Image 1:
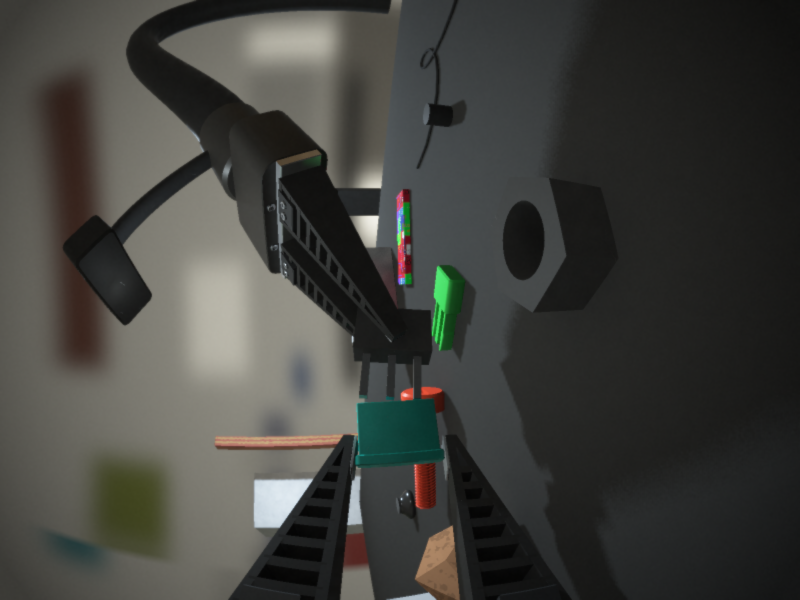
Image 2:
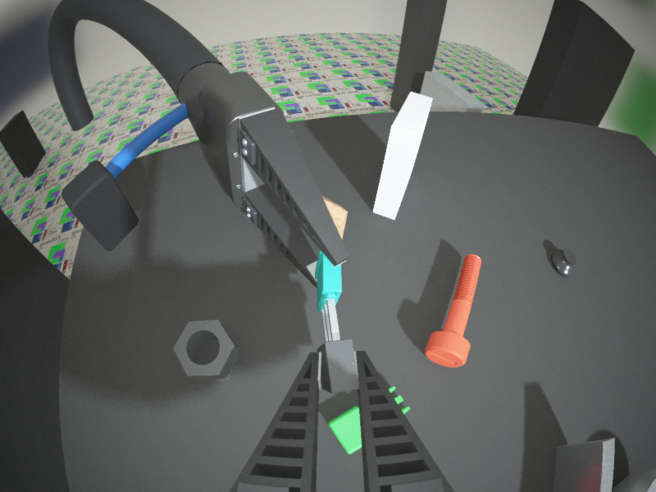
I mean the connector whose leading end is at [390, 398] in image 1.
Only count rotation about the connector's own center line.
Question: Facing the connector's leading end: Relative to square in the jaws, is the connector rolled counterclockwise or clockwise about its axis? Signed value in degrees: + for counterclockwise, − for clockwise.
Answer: 10
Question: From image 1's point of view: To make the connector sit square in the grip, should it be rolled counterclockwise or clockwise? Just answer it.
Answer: clockwise
